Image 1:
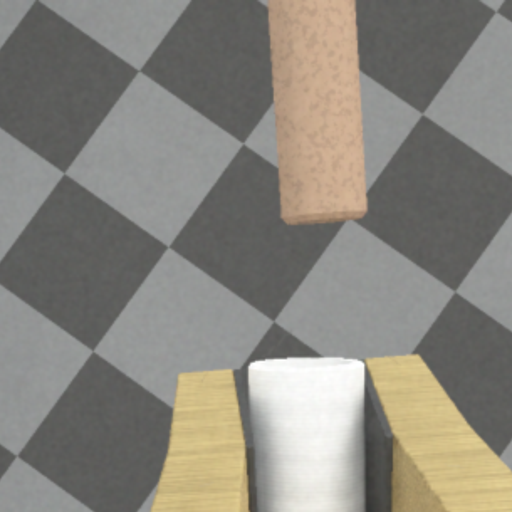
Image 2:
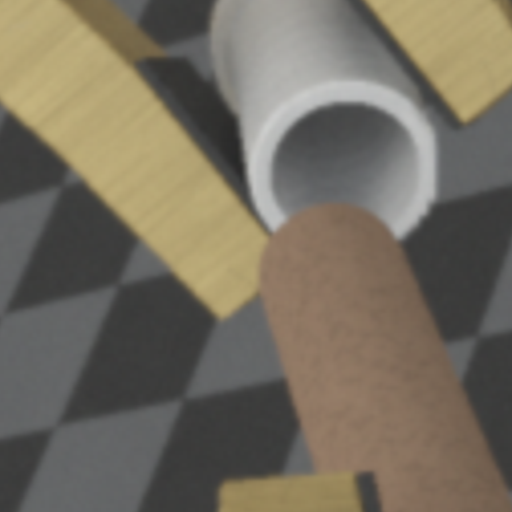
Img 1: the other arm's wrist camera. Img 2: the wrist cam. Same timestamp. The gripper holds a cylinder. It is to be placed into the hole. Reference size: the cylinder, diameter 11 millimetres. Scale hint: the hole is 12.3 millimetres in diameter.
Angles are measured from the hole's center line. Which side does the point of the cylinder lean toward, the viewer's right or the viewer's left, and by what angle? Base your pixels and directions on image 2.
The viewer's left, 3°
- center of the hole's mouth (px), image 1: [306, 362]
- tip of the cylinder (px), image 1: [324, 221]
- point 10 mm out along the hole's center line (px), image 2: [356, 218]
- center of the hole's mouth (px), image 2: [345, 172]
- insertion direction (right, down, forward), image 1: [0.03, 0.99, 0.12]
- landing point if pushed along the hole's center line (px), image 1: [326, 363]

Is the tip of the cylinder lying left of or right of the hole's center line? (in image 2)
left

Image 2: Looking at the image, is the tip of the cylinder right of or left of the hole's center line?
left
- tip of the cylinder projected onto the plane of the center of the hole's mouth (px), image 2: [309, 178]
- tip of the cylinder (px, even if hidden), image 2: [329, 267]
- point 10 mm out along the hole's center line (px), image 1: [305, 287]
